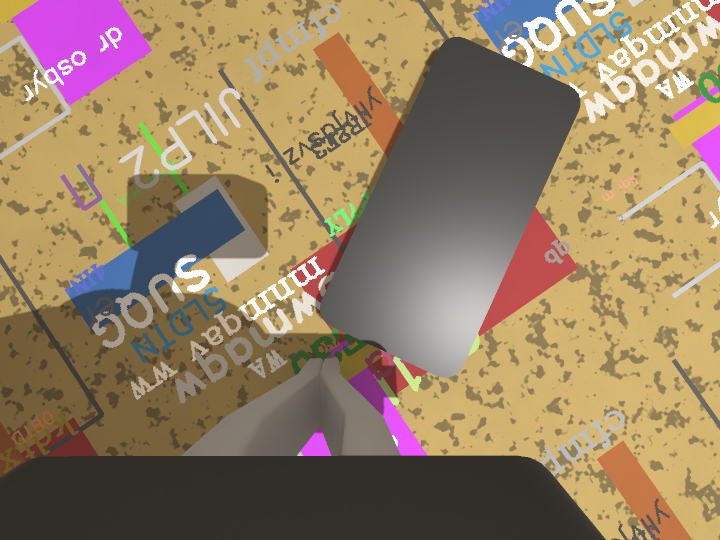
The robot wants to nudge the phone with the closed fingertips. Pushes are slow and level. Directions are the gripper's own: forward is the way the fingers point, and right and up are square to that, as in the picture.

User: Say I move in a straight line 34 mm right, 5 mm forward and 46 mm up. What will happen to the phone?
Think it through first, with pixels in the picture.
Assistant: The push goes from [324, 383] to [400, 276].
In the picture, it goes mostly up.
The center of mass is at [448, 206].
The push's line passes through the center of mass.
Pushing up, through the center of mass, slides it with almost no turn.
Answer: It slides along with almost no turn.
